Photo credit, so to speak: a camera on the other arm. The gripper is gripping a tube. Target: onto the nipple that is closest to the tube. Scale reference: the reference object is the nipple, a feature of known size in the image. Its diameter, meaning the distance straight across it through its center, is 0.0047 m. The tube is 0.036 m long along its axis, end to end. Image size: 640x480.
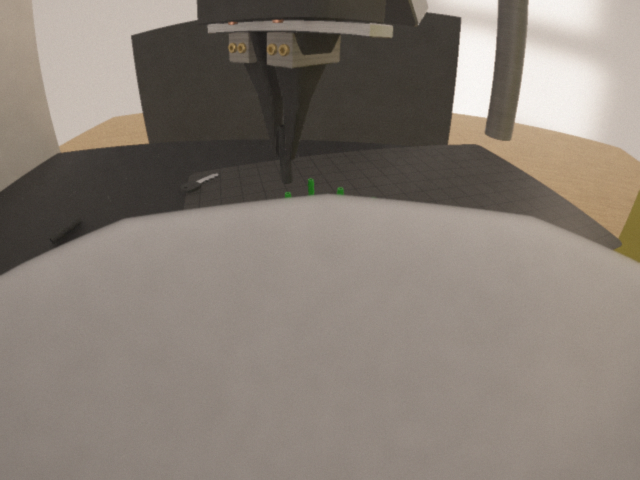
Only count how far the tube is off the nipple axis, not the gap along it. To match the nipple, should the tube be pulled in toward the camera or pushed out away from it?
Pushed out
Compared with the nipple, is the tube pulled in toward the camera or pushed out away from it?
Pulled in
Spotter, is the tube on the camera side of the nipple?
Yes
